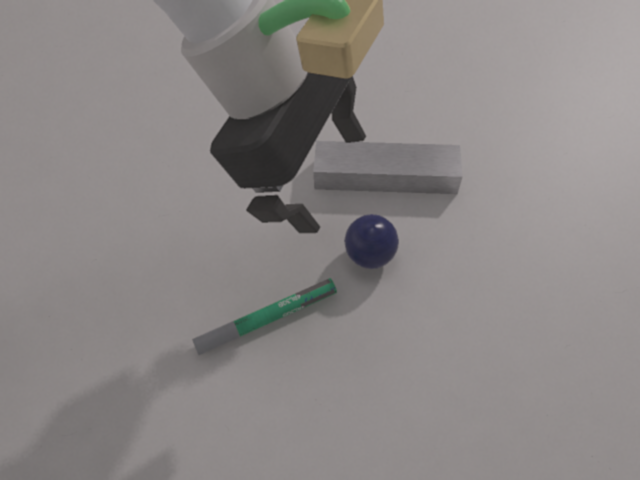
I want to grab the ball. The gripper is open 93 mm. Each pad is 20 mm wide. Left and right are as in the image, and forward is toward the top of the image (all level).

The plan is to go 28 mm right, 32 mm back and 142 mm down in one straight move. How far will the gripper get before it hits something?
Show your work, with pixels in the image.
Path of the gripper's tip: (333, 182) to (363, 295)
Height above the table: 125 mm to -18 mm
After 86 mm, a finger hits the ball at (368, 214).
Answer: About 86 mm
